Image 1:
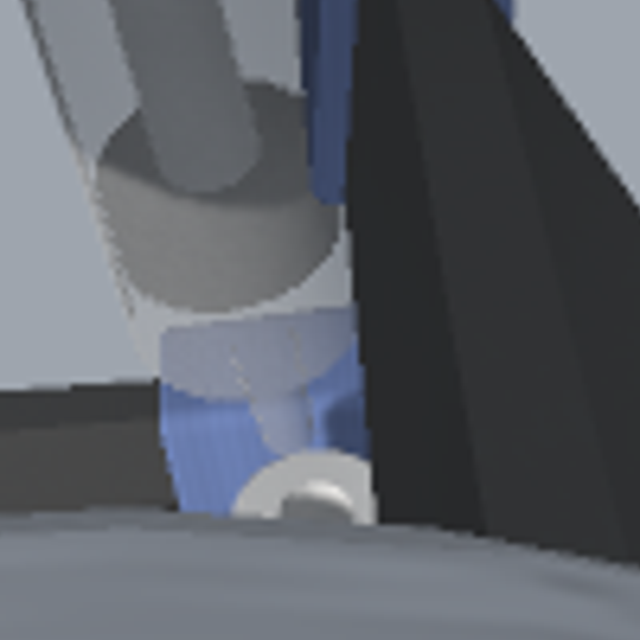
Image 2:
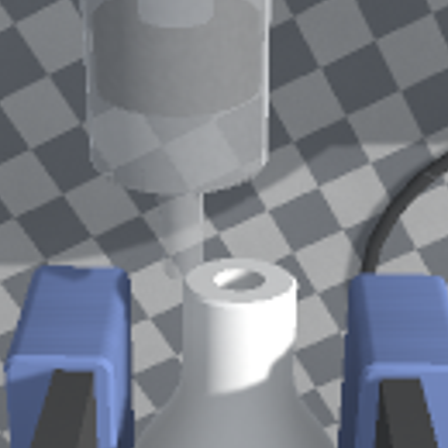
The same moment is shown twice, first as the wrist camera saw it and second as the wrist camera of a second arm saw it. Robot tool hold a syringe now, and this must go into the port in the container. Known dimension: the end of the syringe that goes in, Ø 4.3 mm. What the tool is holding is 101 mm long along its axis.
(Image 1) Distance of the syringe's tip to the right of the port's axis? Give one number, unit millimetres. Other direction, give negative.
-1.1
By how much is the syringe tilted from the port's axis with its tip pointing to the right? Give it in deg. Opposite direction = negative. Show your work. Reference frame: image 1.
Tip at (289, 433)
30 mm back along its center line: (189, 86)
If it were straight, that would be at (244, 84)
The difference has a component of 55.7 px to the left
At about 17.21 px/mm, that's 55.7 / 17.21 = 3.2 mm
Its back end leans asin(3.2 / 30) = 6° that way, so its tip points to the right
Answer: 6
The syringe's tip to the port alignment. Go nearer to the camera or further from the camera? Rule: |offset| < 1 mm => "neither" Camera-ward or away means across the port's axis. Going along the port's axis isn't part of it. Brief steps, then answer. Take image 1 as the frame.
Image 1: tip at (289, 433), port at (316, 513)
Image 2: tip at (182, 270), port at (239, 279)
Let g be the gap along the axis, d the offset away from image 1's camera, and s the offset to the right in image 1
s ≈ -1.1 mm
In image 1 it looks 5.1 mm out along the axis: 0.63 g + 0.77 d = 5.1
In image 2 it looks 0.7 mm out along the axis: 0.91 g - 0.02 d + 0.42 s = 0.7
Solving: g = 1.4 mm, d = 5.5 mm
Answer: Nearer
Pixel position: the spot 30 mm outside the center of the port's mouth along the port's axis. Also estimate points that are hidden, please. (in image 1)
(274, 164)
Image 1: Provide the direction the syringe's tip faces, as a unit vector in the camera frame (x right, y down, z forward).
[0.22, 0.81, 0.54]
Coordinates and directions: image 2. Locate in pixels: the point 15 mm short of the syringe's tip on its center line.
(178, 121)
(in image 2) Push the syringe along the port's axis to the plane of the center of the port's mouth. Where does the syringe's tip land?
(182, 284)
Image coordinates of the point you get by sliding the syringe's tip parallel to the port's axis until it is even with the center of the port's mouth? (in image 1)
(291, 448)
